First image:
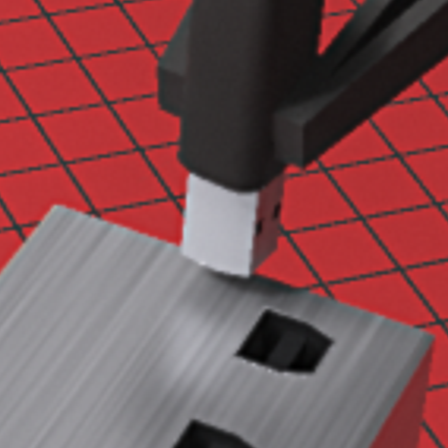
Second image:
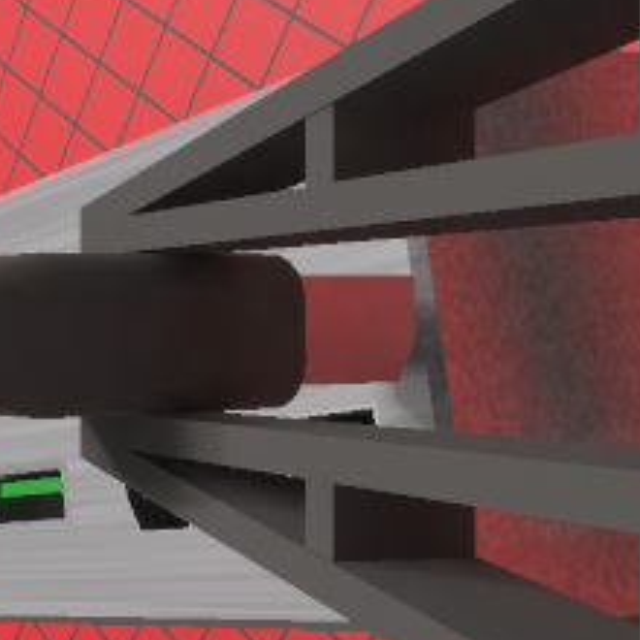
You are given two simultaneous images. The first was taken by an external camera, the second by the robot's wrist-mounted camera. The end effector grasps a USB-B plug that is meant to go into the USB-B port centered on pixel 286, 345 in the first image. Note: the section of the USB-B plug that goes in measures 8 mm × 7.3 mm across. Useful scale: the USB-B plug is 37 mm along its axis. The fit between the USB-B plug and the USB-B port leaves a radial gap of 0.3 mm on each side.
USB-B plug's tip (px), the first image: (231, 251)
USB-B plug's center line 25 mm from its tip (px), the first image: (253, 47)
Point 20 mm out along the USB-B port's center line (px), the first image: (307, 182)
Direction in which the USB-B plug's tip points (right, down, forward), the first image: [-0.05, 0.88, 0.47]
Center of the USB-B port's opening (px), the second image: (334, 466)
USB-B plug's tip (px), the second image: (368, 328)
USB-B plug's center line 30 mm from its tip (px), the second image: (13, 335)
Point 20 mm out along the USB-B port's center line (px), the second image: (119, 483)
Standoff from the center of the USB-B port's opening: 3 mm
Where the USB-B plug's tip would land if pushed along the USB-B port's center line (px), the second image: (399, 327)
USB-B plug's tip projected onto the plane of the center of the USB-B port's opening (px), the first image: (229, 274)

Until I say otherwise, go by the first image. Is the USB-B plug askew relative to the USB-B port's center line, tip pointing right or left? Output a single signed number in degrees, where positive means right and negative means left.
1

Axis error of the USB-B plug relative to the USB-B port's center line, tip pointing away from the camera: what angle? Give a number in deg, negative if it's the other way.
0

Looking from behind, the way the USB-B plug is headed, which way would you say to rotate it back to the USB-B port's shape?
Counterclockwise.

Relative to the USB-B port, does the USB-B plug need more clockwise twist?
No.

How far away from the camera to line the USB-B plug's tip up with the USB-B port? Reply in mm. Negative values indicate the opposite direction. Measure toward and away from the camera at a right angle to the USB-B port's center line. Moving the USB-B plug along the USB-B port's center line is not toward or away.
-10

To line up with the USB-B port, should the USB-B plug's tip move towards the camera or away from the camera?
Towards

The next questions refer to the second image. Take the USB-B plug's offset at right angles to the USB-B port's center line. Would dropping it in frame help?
Yes

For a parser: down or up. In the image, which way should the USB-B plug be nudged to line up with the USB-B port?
down

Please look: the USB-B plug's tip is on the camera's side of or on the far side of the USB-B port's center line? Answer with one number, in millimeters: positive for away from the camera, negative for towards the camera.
-7

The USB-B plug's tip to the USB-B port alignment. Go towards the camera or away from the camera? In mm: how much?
Away, 7 mm
